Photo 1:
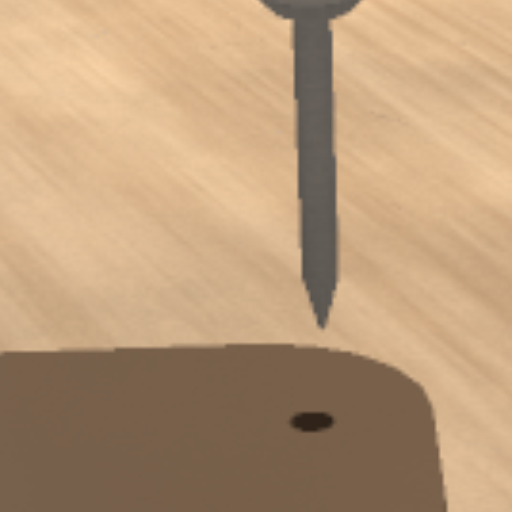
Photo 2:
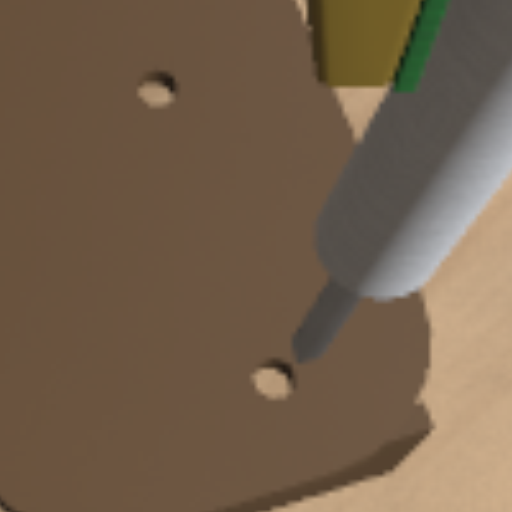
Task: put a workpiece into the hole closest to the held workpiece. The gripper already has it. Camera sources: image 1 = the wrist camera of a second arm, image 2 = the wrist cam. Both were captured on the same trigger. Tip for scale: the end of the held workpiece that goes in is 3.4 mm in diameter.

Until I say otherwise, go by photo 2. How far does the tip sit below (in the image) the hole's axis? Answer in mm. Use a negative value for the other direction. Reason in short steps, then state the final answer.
Tip at (297, 360), hole at (274, 378)
Gap along the axis ≈ 9.5 mm
Pushed straight in, it lands at (279, 389)
Its miss has a component of 11.4 px down in the image
Scale that way ≈ 8.93 px/mm
Offset = 11.4 / 8.93 = 1.3 mm
Final answer: 1.3
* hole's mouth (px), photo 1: (311, 421)
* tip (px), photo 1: (322, 328)
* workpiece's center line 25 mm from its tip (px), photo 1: (313, 65)
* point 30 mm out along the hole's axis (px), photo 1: (298, 115)
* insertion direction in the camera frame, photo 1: [0.00, 0.85, 0.53]
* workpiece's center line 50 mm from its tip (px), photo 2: (438, 147)
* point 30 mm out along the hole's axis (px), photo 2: (339, 274)
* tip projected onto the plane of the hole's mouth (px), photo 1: (326, 421)

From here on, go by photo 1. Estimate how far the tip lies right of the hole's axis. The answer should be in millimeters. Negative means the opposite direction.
1.3

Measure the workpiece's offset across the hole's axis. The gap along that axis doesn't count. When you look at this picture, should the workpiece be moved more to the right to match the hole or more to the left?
left
